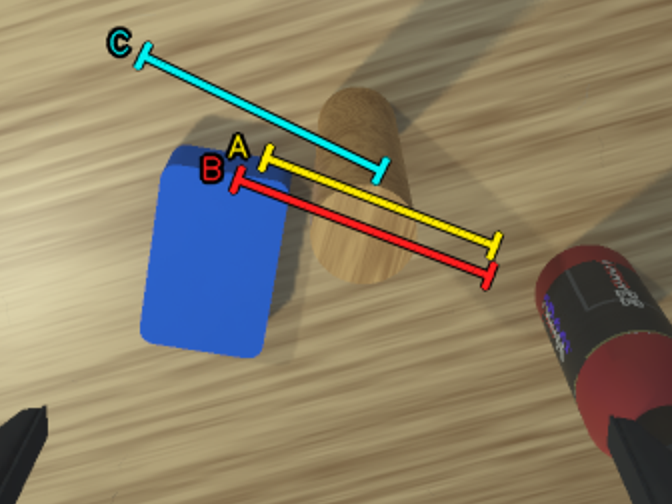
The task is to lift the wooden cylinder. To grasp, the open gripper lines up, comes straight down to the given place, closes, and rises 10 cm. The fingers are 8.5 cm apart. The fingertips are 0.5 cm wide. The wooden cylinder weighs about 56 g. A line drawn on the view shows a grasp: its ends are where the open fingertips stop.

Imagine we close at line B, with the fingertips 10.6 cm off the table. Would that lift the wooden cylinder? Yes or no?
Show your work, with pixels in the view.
Open fingertips: (237, 179) and (489, 275)
Way in: clear.
The fingers overlap it by 0.3 cm from their tips.
Width at the pads: 3.2 cm
Once gripped, the pads press on it head-on.
Weight: about 56 g
Center of mass: (359, 170), 0.1 cm horizontally from the middle of where it's gripped
The pads can hold that.
Answer: Yes
